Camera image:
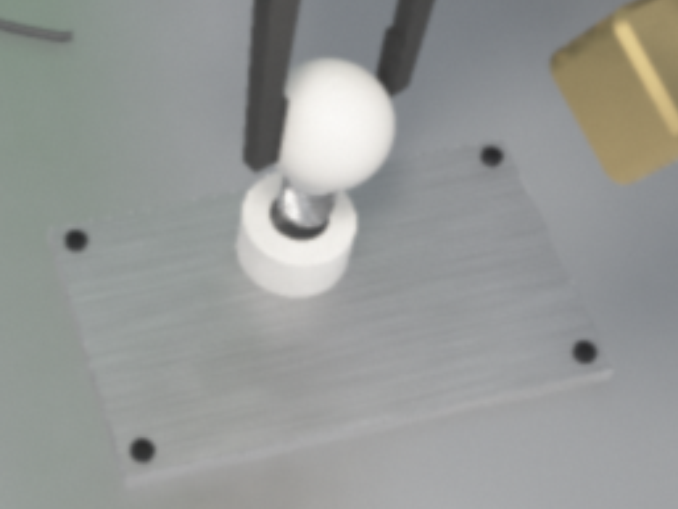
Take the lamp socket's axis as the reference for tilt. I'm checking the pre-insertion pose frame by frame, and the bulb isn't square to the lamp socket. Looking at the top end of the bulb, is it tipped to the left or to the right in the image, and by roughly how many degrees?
To the right, about 2°
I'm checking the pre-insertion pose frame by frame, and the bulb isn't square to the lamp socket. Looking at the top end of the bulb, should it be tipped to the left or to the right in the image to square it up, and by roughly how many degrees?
To the left, about 2°
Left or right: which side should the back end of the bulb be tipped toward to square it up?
Left
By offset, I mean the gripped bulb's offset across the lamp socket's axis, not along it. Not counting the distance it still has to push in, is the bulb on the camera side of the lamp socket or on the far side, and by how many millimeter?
On the far side, 1.7 mm.
